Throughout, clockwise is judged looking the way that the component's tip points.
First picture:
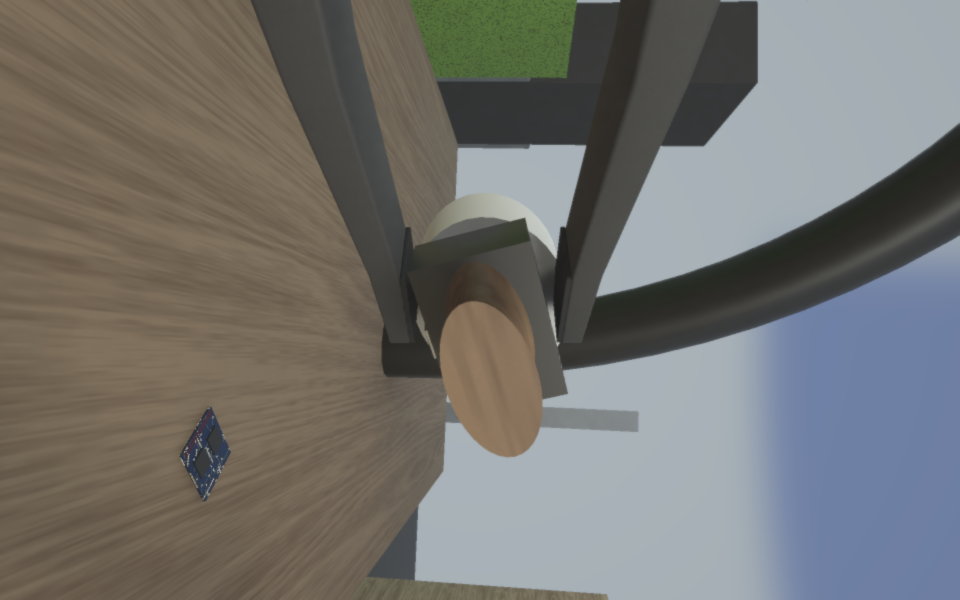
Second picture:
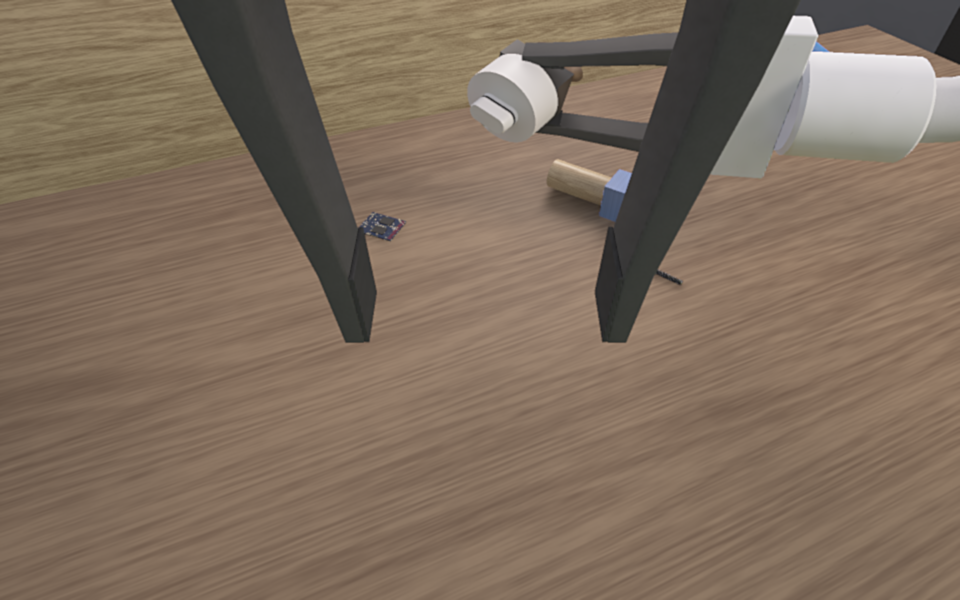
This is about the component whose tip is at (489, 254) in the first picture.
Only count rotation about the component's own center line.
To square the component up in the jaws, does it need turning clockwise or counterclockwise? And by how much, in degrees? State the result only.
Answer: Clockwise, 15 degrees
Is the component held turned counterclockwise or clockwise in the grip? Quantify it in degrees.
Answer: Counterclockwise, 15 degrees
